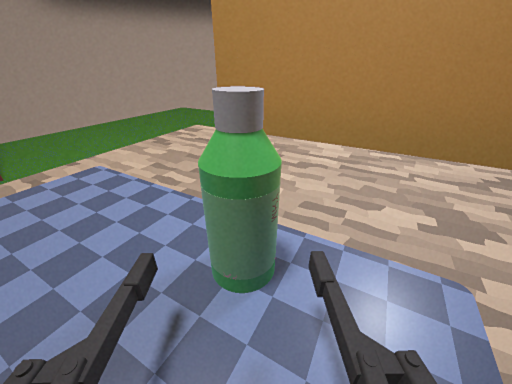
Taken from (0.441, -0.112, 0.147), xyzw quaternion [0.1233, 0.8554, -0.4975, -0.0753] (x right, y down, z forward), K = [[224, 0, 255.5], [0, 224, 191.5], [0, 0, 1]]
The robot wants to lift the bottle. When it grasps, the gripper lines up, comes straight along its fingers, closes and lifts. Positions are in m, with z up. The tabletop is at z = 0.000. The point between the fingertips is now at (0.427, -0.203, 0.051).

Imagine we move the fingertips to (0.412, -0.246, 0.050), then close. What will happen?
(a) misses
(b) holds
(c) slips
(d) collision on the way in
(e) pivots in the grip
b

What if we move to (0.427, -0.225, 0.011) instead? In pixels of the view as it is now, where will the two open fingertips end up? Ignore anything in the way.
(170, 279) and (288, 277)

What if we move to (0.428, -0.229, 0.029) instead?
(164, 257) and (286, 255)

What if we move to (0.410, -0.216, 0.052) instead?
(186, 238) and (322, 237)

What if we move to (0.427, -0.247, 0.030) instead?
(167, 238) and (278, 237)

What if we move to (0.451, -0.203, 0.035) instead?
(118, 291) and (268, 288)

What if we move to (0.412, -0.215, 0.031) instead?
(189, 264) and (316, 262)

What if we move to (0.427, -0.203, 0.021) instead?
(166, 295) and (303, 293)
